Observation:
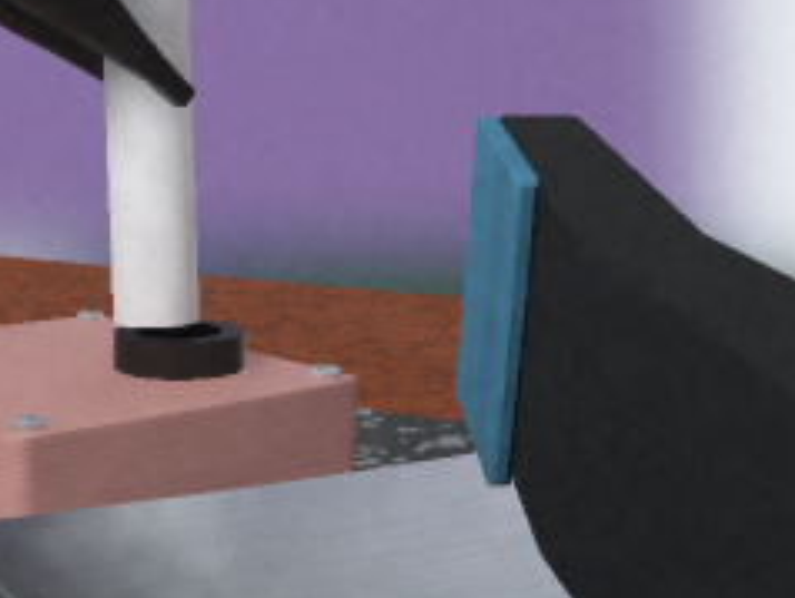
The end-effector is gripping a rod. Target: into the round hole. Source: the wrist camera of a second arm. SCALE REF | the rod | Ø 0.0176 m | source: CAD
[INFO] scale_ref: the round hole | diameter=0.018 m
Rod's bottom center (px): [156, 320]
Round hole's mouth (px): [179, 330]
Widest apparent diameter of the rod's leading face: 85 px
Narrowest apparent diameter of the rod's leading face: 15 px
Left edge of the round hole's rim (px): [135, 330]
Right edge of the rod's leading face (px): [199, 318]
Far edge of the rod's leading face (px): [156, 312]
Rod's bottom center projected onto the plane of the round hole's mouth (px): [156, 332]

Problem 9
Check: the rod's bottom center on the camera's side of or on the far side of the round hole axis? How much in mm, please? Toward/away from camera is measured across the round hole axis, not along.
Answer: Can't tell exactly from this view: somewhere between 11.0 mm to the camera's side and 5.0 mm to the far side. A closer look or another angle would help.

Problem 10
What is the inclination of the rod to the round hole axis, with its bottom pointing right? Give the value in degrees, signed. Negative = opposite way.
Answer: 2

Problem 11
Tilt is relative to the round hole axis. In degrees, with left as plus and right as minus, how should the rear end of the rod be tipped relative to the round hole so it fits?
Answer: -2°
